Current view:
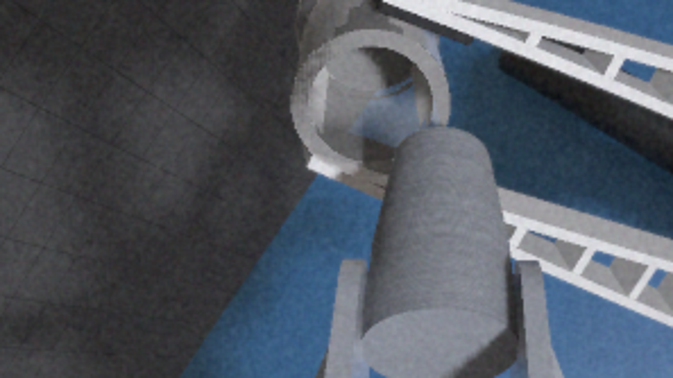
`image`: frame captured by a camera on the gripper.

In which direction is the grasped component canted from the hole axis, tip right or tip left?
right
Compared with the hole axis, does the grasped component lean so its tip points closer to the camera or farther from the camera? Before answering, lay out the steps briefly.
Tip at (441, 161)
30 mm back along its center line: (440, 329)
If it were straight, that would be at (463, 268)
The difference has a component of 68.3 px farther from the camera
At about 6.44 px/mm, that's 68.3 / 6.44 = 10.6 mm
Its rear end leans asin(10.6 / 30) = 21° that way, so its tip points closer to the camera
Answer: closer
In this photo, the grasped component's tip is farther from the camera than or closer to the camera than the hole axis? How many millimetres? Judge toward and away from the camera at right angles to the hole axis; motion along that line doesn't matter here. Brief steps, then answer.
Tip at (441, 161), hole at (370, 105)
Gap along the axis ≈ 9.8 mm
Pushed straight in, it lands at (435, 135)
Its miss has a component of 37.4 px farther from the camera
Scale that way ≈ 5.68 px/mm
Offset = 37.4 / 5.68 = 6.6 mm
Answer: farther, 6.6 mm
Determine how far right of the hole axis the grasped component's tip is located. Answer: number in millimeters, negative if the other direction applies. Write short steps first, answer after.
Tip at (441, 161), hole at (370, 105)
Gap along the axis ≈ 9.8 mm
Pushed straight in, it lands at (435, 135)
Its miss has a component of 60.9 px right
Scale that way ≈ 6.18 px/mm
Offset = 60.9 / 6.18 = 9.9 mm
Answer: 9.9
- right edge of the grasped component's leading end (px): (489, 159)
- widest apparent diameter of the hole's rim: 124 px
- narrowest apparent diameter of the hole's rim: 114 px
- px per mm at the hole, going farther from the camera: 5.8
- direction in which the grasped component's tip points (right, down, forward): [0.03, -0.74, 0.67]
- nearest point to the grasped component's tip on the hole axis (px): (371, 130)
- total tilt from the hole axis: 22 degrees
